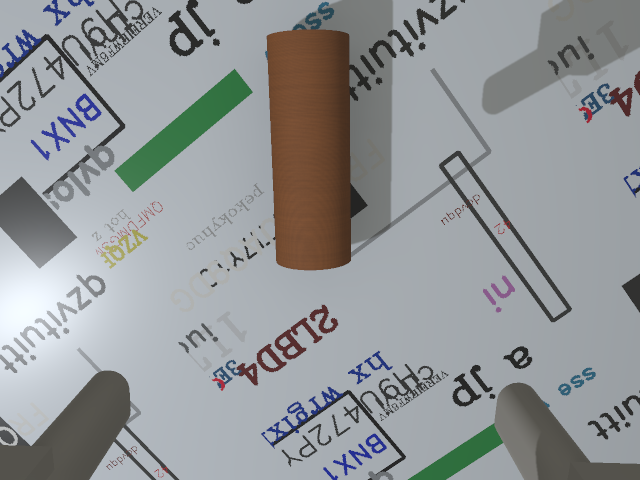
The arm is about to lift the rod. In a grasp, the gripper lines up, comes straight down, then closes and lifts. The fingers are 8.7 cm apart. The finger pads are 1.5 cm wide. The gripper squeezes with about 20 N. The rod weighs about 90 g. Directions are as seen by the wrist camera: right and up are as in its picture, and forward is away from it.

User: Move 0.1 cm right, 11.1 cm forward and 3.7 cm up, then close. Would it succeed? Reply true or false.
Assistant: false

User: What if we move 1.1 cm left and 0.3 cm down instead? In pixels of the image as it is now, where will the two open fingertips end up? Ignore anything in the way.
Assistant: (85, 412) and (450, 423)

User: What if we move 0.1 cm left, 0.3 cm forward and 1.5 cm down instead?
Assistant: (130, 454) and (485, 465)
